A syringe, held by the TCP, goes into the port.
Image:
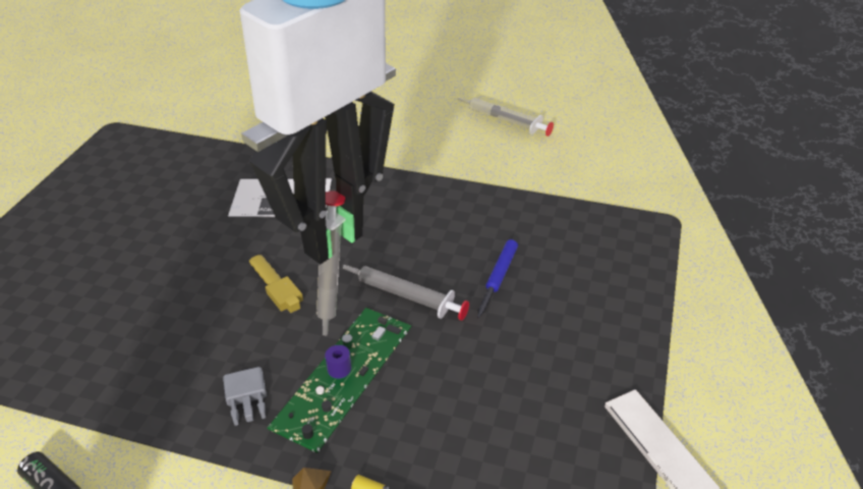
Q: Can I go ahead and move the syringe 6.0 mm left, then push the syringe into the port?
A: No. That move goes the wrong way. Swing the syringe's upper end 9 degrees left and 6 degrees towards the camera, pivoting on its leading end. Move the syringe 6.0 mm right. Then slide it straight in.

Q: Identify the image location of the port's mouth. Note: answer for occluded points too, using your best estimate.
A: (337, 354)

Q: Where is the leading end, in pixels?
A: (325, 333)

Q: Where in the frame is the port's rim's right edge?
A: (342, 353)

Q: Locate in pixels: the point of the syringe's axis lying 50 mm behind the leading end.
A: (328, 275)

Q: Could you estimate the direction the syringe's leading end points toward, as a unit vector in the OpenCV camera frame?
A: [-0.12, 0.82, 0.56]

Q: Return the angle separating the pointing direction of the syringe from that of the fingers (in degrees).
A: 11 degrees

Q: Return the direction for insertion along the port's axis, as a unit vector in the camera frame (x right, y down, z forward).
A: [0.02, 0.75, 0.66]

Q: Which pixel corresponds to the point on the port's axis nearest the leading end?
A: (334, 332)

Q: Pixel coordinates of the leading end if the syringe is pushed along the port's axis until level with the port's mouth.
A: (328, 355)
